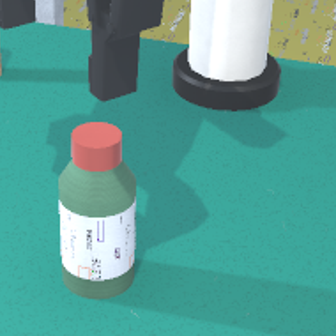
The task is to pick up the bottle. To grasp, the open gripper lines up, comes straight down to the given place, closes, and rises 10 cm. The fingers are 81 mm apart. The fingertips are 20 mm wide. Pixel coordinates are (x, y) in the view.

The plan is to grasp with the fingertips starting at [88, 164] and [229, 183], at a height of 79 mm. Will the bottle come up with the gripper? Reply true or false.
false
